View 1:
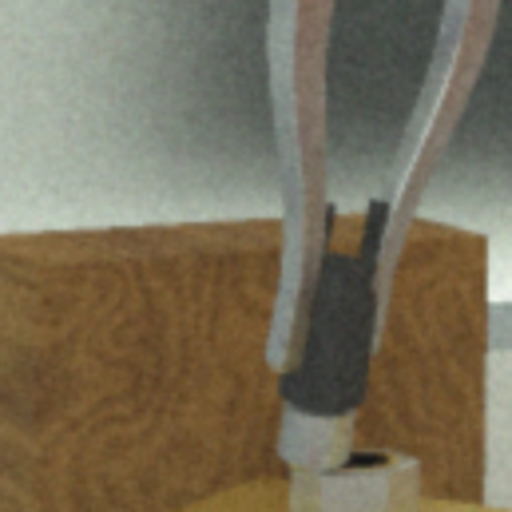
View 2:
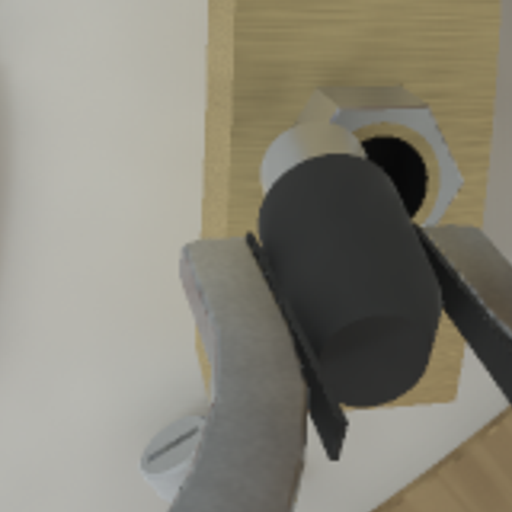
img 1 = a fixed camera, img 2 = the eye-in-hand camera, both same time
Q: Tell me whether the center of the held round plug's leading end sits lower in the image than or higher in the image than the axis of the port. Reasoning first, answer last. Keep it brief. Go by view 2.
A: Tip at [311, 163], port at [378, 187]
Gap along the axis ≈ 1.0 mm
Pushed straight in, it lands at [309, 161]
Its miss has a component of 27.0 px toward the top of the picture
Scale that way ≈ 7.59 px/mm
Offset = 27.0 / 7.59 = 3.6 mm
Final answer: Higher

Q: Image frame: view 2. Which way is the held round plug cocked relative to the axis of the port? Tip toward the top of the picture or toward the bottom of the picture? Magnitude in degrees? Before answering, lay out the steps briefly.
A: Tip at [311, 163]
30 mm back along its center line: [354, 298]
If it were straight, that would be at [380, 250]
The difference has a component of 49.8 px toward the bottom of the picture
At about 9.48 px/mm, that's 49.8 / 9.48 = 5.3 mm
Its rear end leans asin(5.3 / 30) = 10° that way, so its tip points toward the top of the picture
Final answer: 10° up

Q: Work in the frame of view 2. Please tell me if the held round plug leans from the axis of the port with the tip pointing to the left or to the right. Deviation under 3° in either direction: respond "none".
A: Right
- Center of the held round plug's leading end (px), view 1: [312, 463]
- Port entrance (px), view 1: [355, 460]
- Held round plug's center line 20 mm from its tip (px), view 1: [325, 364]
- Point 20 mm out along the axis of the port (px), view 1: [356, 358]
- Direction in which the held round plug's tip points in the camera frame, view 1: [-0.16, 0.97, 0.20]
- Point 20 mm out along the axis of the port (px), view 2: [430, 242]
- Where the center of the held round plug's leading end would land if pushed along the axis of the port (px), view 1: [312, 468]

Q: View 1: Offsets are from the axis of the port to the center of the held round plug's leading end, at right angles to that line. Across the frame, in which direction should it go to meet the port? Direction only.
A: right

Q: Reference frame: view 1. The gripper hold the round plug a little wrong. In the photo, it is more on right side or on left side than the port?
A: Left side

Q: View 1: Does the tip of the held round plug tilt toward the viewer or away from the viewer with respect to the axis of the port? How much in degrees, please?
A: 9° away

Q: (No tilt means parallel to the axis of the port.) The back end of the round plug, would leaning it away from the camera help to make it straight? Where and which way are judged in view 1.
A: Yes
